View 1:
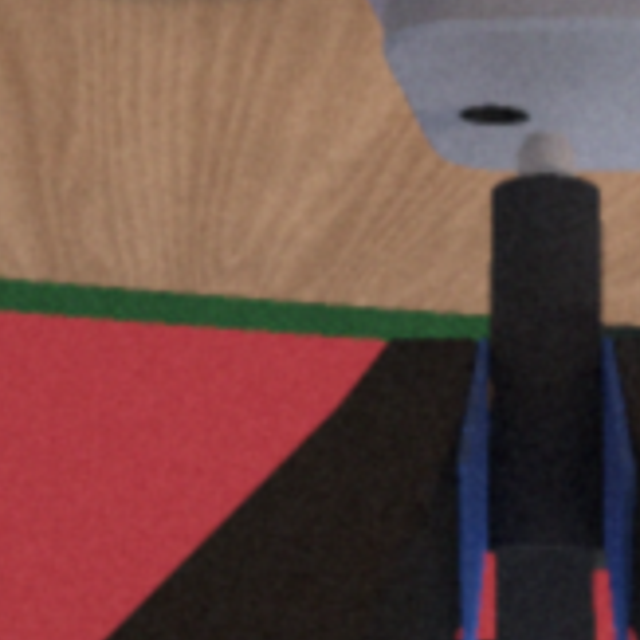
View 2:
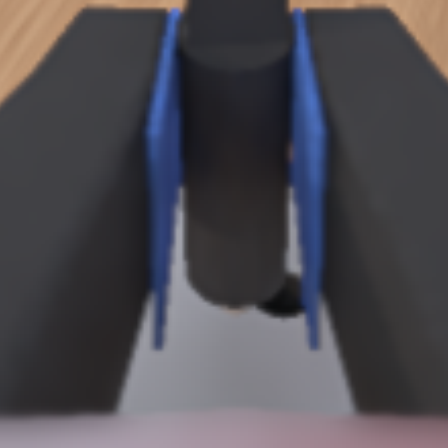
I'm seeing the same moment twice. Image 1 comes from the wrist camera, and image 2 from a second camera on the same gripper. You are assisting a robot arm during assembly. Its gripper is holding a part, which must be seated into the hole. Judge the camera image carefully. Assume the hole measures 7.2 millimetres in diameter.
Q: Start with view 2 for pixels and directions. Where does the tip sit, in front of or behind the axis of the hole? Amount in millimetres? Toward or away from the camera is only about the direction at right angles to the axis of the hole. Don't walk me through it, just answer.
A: 4.7 mm in front

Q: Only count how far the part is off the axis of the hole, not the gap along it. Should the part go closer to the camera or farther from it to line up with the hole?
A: Farther

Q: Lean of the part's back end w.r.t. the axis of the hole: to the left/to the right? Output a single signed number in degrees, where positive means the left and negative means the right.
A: 1

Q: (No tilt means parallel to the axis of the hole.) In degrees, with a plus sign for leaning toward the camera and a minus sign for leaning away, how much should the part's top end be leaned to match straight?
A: -6°

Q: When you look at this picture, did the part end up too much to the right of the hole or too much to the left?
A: left

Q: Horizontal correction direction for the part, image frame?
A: right

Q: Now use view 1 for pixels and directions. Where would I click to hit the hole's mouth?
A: (494, 115)

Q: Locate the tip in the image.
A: (545, 138)

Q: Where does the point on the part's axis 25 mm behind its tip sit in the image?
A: (545, 371)

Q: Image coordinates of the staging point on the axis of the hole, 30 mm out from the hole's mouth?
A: (486, 391)

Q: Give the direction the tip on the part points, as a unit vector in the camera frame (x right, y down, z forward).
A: [0.00, -0.94, 0.34]

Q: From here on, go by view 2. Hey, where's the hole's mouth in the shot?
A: (283, 294)

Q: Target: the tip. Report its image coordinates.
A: (236, 299)

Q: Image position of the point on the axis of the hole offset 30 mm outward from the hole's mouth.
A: (295, 102)

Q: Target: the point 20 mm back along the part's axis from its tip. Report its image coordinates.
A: (236, 187)

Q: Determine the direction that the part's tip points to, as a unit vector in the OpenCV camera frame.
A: [0.00, 0.79, 0.61]

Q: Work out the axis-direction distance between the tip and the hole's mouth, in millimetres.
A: 3.8

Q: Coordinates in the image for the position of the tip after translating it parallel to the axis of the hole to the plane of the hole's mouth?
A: (235, 321)

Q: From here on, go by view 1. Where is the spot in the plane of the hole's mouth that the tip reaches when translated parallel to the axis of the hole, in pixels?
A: (546, 104)

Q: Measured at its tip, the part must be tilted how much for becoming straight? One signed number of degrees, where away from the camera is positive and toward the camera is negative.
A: -6°
